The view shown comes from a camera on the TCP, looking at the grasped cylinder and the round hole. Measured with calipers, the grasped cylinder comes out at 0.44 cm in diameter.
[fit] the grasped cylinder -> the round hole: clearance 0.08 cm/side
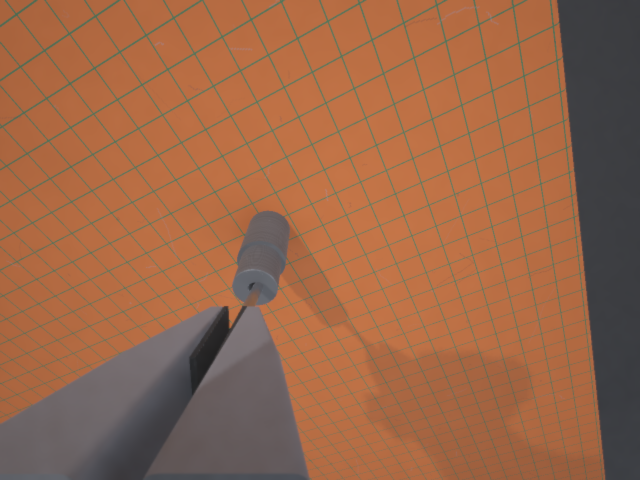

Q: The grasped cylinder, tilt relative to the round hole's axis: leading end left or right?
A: right

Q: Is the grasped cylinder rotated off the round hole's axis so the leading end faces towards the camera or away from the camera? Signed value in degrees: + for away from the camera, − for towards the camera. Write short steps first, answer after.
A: Leading end at (258, 286)
20 mm back along its center line: (249, 304)
If it were straight, that would be at (250, 318)
The difference has a component of 11.5 px towards the camera
At about 1.97 px/mm, that's 11.5 / 1.97 = 5.8 mm
Its back end leans asin(5.8 / 20) = 17° that way, so its leading end points away from the camera
Answer: 17

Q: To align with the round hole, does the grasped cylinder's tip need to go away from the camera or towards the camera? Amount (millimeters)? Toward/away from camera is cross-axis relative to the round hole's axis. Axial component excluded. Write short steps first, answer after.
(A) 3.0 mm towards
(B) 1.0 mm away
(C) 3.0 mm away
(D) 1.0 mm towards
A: Leading end at (258, 286), round hole at (254, 288)
Gap along the axis ≈ 2.1 mm
Pushed straight in, it lands at (259, 283)
Its miss has a component of 5.4 px towards the camera
Scale that way ≈ 1.78 px/mm
Offset = 5.4 / 1.78 = 3.0 mm
Answer: C

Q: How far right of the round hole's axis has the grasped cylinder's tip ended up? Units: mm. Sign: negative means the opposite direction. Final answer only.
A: 1.3

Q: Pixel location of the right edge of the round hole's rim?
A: (261, 289)

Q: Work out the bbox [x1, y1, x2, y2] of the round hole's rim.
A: [248, 283, 261, 293]

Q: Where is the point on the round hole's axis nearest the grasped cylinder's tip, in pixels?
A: (254, 291)

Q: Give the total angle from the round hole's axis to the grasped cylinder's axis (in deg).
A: 18°
